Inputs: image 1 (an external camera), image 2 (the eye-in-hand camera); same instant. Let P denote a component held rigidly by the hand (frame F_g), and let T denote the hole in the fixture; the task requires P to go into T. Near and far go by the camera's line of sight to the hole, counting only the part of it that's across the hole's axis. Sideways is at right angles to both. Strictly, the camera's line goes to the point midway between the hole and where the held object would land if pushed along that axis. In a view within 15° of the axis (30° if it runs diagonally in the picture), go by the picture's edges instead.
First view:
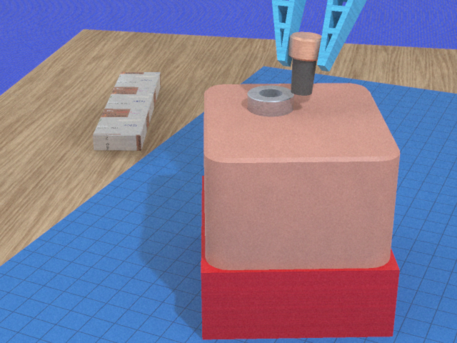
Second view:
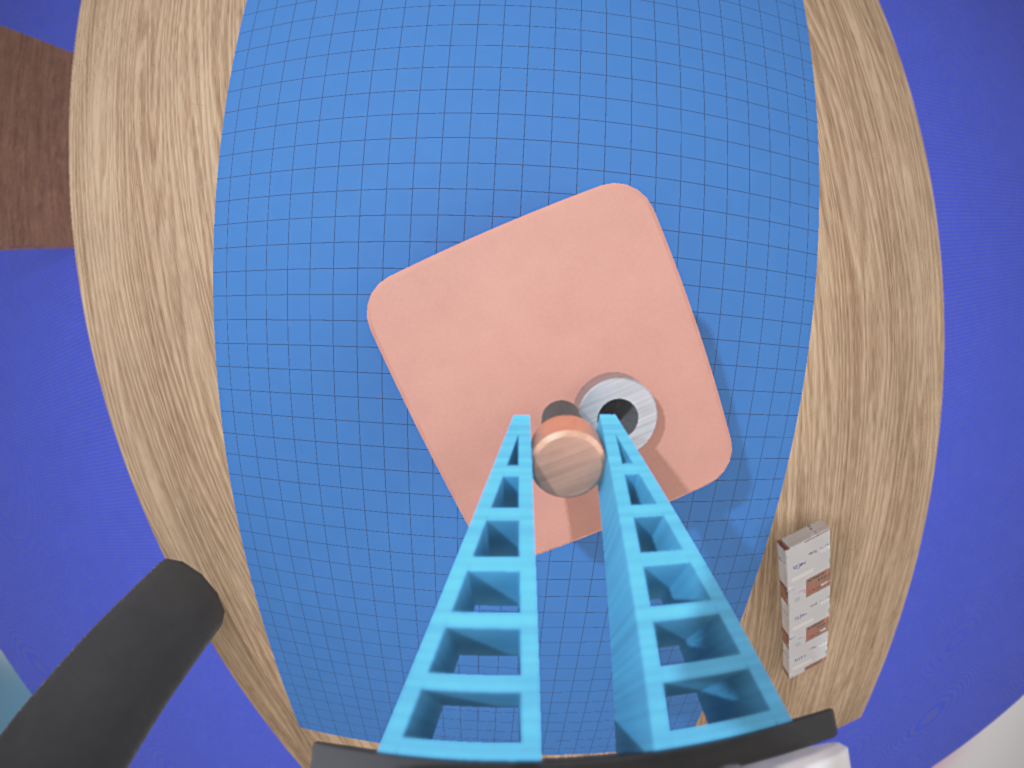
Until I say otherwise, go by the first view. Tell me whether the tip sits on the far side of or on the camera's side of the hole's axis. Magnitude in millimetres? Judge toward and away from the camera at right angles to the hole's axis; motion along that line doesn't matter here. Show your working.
The first view: tip at x=301, y=92, hole at x=270, y=93
The second view: tip at x=561, y=418, hole at x=618, y=419
Let g be the gap along the axis, d the offset away from the first view's camera, and s the offset to the right in the first view
s ≈ 15.8 mm
In the first view it looks 0.6 mm out along the axis: 0.94 g + 0.35 d - 0.01 s = 0.6
In the second view it looks -9.5 mm out along the axis: 0.37 g + 0.88 d - 0.32 s = -9.5
Solving: g = 3.2 mm, d = -6.4 mm
Answer: camera's side, 6.4 mm
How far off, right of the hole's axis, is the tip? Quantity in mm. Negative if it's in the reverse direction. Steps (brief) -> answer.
Tip at x=301, y=92, hole at x=270, y=93
Gap along the axis ≈ 3.1 mm
Pushed straight in, it lands at x=301, y=98
Its miss has a component of 30.5 px right
Scale that way ≈ 1.93 px/mm
Offset = 30.5 / 1.93 = 15.8 mm
Answer: 15.8
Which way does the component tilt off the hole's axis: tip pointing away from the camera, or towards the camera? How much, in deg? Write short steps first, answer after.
If it were straight, the component would be seen about 70° from end-on
It's seen about 73° from end-on
Its tail end leans 73 - 70 = 3° away from the camera, so its tip points towards the camera
Answer: towards, 3 degrees
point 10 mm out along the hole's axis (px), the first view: x=271, y=74
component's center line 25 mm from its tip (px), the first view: x=306, y=44
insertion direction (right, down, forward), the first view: [0.00, 0.90, 0.43]
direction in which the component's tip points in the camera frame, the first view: [-0.07, 0.92, 0.39]
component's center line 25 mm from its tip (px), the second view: x=566, y=457
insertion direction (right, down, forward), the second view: [0.00, -0.22, 0.97]
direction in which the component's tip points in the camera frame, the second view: [0.04, -0.29, 0.96]
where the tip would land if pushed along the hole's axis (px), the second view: x=559, y=415
